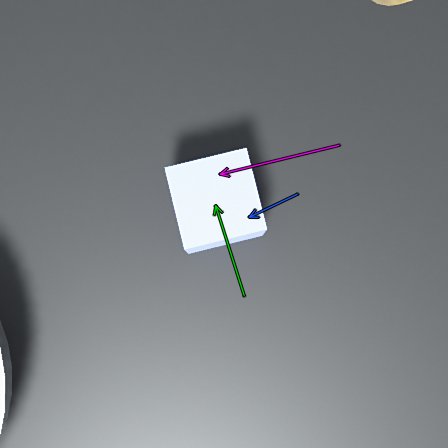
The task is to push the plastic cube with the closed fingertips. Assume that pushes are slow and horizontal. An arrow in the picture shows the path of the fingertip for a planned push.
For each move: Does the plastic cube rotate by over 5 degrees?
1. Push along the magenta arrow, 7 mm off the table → Yes
